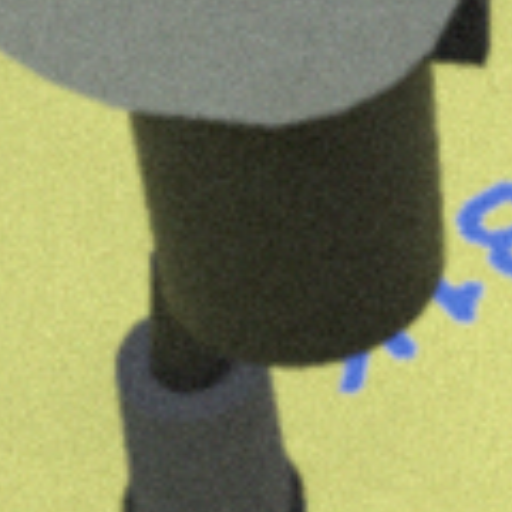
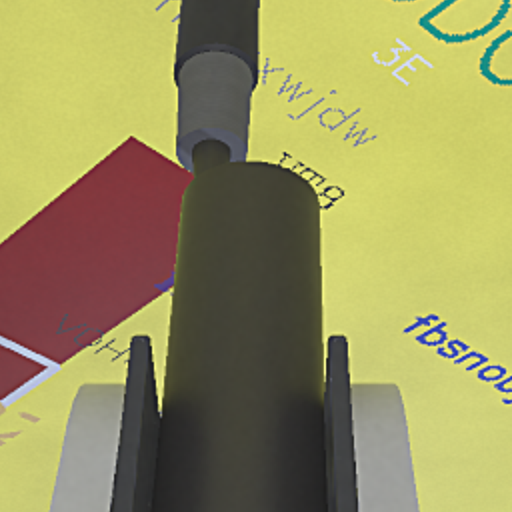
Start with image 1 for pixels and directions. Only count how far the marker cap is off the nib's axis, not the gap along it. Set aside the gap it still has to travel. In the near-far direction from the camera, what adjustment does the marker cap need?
Move it farther from the camera.

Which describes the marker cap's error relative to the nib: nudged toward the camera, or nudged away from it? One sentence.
It's nudged toward the camera.

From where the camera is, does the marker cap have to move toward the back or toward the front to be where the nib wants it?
back

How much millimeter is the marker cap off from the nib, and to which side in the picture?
6.3 mm to the right
